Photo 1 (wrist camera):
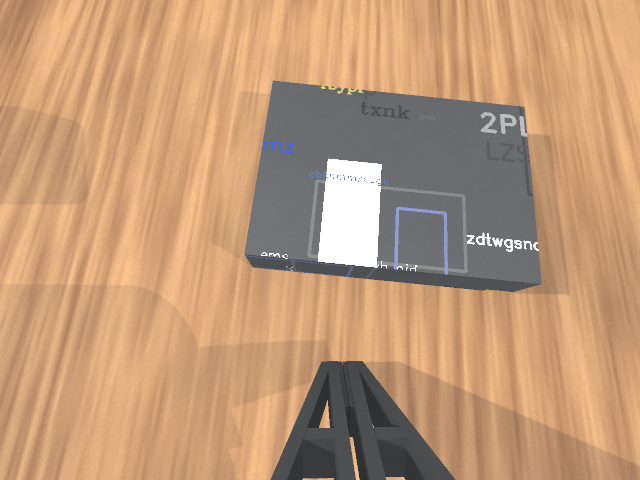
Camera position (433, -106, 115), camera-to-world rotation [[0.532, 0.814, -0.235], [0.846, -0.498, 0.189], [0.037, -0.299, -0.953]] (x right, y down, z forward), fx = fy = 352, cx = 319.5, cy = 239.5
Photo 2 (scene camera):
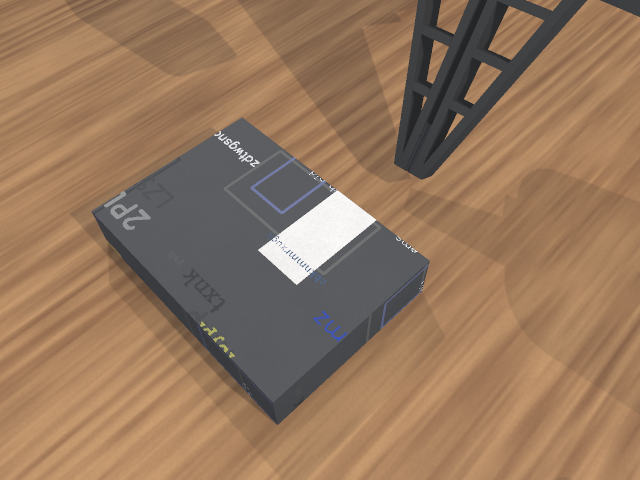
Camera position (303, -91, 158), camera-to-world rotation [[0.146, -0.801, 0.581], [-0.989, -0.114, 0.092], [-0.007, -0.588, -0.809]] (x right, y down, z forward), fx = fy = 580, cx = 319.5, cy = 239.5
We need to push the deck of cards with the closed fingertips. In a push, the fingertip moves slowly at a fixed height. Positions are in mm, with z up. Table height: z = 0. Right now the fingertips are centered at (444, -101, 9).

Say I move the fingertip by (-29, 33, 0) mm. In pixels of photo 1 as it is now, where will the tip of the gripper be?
(377, 235)

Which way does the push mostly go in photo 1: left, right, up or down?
up

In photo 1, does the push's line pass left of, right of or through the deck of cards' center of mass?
Through it

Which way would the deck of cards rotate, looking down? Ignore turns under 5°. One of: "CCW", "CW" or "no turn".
no turn

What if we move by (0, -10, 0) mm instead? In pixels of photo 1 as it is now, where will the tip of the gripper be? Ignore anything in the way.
(310, 396)
